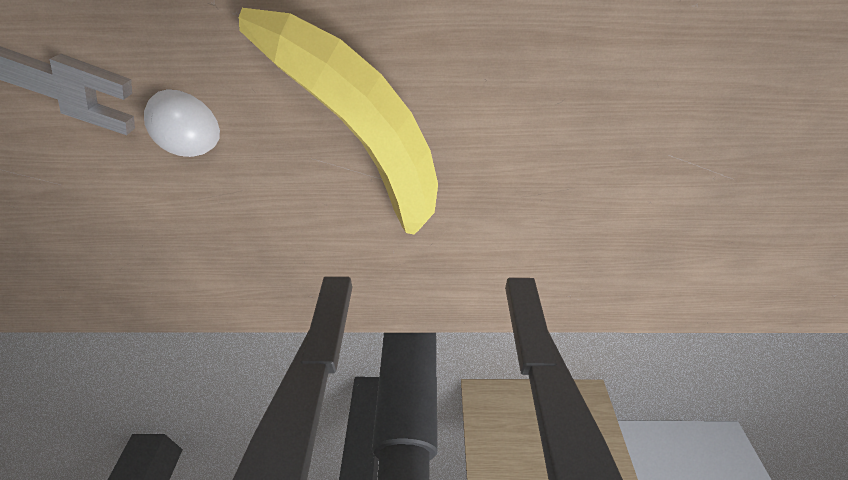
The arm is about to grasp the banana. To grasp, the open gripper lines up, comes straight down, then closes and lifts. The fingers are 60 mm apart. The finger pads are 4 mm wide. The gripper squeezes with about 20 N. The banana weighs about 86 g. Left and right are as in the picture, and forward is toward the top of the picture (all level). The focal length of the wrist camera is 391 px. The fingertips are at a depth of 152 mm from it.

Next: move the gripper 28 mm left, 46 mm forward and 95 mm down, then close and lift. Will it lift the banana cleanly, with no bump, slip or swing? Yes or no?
No

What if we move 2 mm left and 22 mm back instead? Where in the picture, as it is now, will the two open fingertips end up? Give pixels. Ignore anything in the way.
(354, 316) and (494, 317)

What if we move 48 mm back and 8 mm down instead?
(366, 334) and (489, 335)
